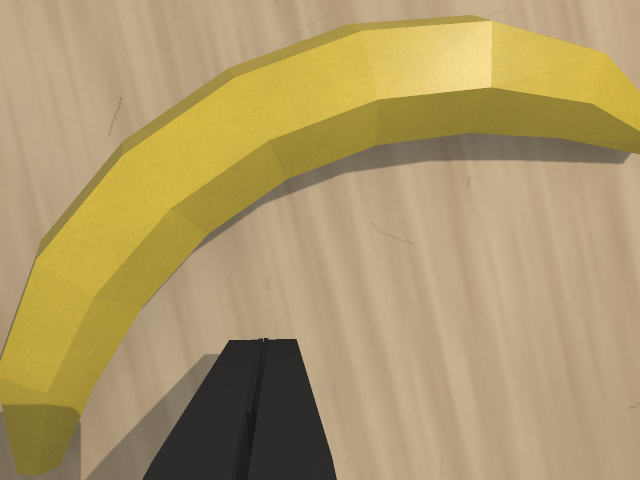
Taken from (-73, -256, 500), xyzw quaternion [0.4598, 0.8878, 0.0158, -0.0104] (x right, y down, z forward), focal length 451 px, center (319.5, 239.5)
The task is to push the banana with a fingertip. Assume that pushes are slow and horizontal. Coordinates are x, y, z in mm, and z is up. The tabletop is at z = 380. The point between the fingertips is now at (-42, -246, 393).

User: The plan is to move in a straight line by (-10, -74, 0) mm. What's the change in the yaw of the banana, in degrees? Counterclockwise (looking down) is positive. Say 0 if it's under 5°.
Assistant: -33

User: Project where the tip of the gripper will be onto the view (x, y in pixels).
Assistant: (28, 142)

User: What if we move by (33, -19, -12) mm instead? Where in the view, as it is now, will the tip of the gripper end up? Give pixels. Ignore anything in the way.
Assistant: (137, 409)

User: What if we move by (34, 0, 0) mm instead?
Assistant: (182, 477)

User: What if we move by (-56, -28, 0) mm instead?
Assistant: (307, 97)
